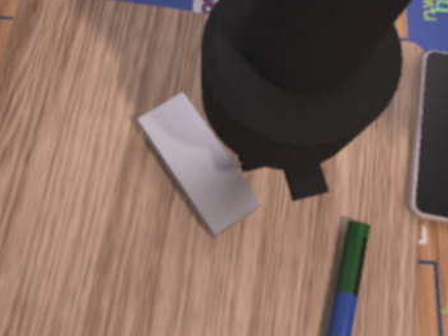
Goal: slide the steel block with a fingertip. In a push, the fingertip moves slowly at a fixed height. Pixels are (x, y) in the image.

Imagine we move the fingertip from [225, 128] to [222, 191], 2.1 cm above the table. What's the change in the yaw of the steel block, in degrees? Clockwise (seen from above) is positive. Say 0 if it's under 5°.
21
